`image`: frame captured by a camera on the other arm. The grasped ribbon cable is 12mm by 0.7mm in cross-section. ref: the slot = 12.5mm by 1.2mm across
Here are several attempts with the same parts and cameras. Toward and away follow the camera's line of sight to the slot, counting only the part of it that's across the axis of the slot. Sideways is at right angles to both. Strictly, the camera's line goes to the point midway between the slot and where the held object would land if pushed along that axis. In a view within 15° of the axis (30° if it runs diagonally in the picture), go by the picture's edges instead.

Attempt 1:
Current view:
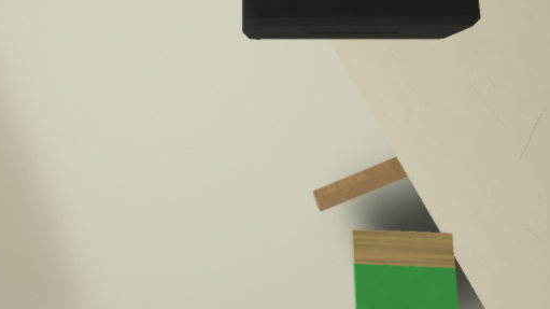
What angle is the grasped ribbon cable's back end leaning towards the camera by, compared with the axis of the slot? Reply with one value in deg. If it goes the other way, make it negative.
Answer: 0

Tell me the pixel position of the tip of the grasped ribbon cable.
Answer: (401, 231)

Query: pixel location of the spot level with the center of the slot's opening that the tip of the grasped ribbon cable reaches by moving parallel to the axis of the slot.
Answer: (387, 25)

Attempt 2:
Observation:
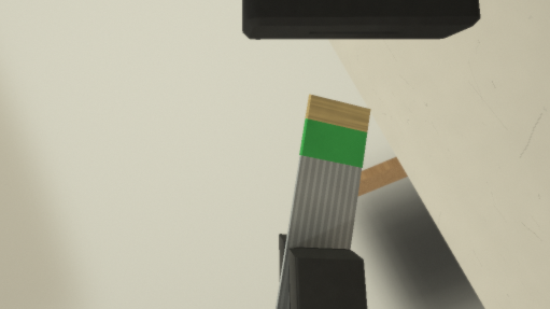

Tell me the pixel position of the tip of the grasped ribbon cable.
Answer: (340, 101)

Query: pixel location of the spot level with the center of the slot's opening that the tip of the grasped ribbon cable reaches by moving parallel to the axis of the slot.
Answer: (337, 47)

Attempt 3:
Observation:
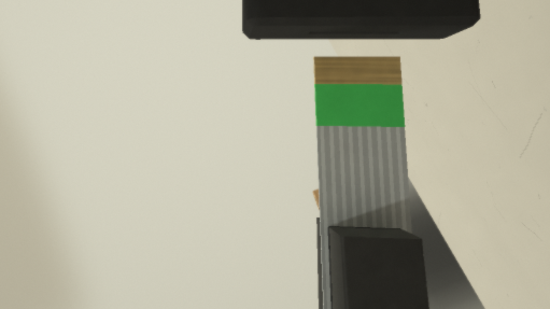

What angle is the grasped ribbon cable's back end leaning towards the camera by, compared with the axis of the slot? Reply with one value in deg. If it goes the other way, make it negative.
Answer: 0

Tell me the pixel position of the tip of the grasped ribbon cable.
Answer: (356, 56)

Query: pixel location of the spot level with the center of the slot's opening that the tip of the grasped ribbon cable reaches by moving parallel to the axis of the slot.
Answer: (354, 32)

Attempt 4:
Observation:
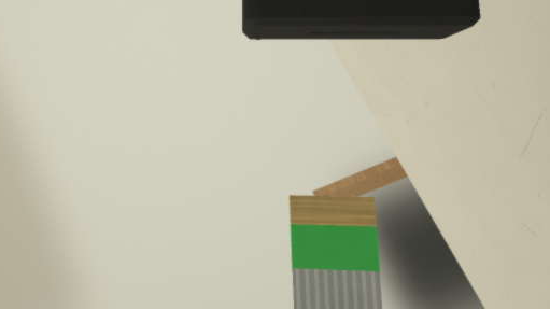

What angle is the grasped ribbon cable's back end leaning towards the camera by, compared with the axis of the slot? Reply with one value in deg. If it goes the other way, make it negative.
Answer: 3

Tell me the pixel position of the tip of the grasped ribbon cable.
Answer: (331, 196)

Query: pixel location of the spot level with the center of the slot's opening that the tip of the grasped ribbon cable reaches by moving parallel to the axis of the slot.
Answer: (324, 37)

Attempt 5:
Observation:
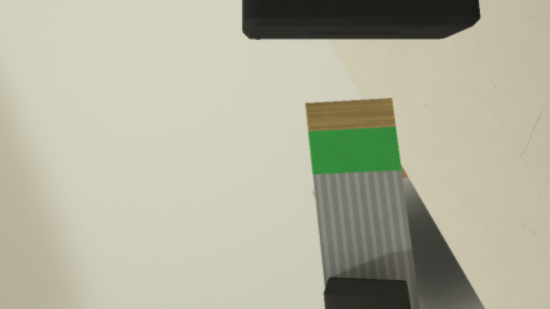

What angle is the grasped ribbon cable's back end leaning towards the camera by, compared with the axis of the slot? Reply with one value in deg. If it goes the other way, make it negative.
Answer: -2

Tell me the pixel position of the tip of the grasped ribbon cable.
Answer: (347, 100)

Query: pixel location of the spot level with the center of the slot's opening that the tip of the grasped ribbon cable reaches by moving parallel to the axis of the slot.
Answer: (344, 32)

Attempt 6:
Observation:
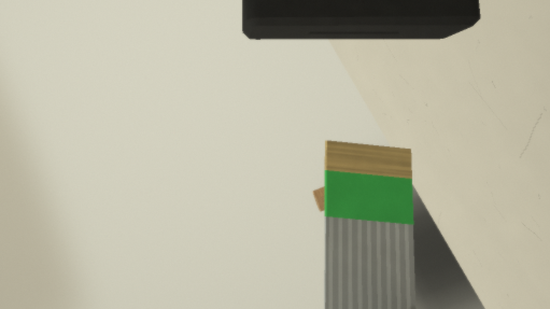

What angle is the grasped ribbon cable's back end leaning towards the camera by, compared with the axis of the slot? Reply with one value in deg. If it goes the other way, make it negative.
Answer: 5

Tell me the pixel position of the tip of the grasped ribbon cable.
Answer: (368, 144)

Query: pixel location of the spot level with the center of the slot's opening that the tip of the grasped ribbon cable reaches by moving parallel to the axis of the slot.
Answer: (361, 30)

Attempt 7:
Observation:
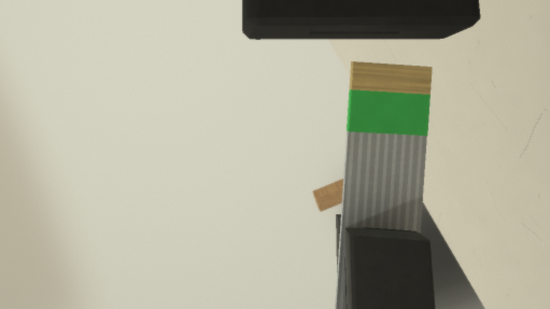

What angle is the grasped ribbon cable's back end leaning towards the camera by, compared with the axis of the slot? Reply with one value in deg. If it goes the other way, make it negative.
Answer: -9

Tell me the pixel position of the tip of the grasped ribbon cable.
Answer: (391, 64)

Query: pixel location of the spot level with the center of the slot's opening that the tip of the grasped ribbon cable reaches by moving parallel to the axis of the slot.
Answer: (389, 32)

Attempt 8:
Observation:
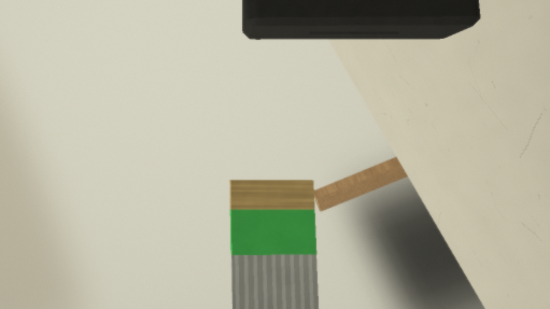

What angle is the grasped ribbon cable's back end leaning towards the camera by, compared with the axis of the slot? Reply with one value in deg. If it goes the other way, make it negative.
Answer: 0

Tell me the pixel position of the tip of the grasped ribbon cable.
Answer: (271, 180)

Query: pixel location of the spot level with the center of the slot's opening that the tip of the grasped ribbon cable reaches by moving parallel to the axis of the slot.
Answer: (268, 33)
